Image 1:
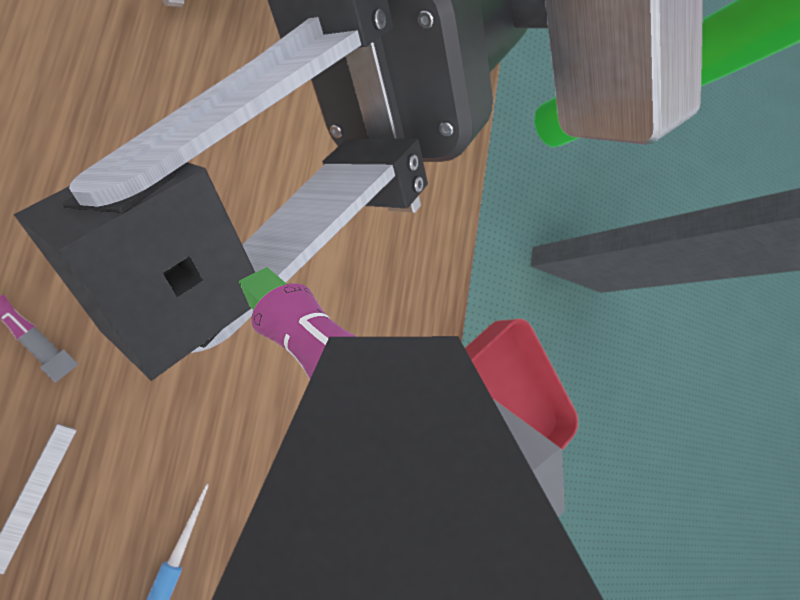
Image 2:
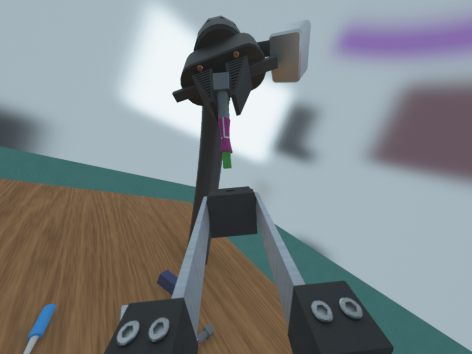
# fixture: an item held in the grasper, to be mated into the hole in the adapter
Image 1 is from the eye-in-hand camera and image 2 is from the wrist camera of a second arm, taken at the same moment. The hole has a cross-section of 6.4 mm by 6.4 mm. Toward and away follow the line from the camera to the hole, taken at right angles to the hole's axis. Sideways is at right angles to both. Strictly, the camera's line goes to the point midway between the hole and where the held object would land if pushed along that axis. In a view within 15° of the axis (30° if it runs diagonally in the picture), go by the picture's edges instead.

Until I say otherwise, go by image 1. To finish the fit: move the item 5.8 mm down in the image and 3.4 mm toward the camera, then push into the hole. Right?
Not yet. Swing the item's back end 8° up in the image and 5° away from the camera, pivoting on its tip. Turn it 3° counterclockwise, as seen from its back end. Then make that move, and slide it straight in.

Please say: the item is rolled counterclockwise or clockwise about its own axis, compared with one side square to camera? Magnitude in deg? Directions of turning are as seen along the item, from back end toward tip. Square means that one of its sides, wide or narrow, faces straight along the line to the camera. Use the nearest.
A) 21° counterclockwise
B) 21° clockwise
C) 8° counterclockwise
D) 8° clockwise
B

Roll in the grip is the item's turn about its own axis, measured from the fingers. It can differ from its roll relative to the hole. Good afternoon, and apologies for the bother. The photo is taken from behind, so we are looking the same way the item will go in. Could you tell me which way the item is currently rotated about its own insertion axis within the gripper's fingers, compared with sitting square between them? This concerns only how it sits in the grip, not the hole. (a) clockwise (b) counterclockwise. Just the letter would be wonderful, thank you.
b

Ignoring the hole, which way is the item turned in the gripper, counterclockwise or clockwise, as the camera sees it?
It's turned counterclockwise in the gripper.
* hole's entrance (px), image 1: (183, 277)
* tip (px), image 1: (257, 286)
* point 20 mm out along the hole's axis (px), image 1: (232, 307)
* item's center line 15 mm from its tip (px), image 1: (291, 318)
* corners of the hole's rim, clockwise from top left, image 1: (162, 273), (189, 256), (203, 280), (177, 297)
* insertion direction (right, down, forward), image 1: [-0.69, -0.30, 0.66]
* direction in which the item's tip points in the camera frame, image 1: [-0.56, -0.37, 0.74]
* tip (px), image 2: (227, 168)
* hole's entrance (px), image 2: (230, 190)
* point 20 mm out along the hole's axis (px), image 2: (227, 165)
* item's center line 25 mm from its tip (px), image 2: (225, 134)
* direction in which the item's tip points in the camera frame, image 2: [0.07, 1.00, -0.05]
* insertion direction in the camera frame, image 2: [0.08, 0.99, 0.12]
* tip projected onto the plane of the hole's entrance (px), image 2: (229, 192)
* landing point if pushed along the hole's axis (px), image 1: (211, 261)

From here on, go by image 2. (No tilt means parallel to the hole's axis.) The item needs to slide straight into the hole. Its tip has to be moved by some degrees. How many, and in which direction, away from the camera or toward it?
10 degrees, away from the camera.

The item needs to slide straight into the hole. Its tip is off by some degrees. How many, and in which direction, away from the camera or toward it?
10 degrees, toward the camera.

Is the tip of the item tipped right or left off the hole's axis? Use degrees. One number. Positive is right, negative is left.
-1
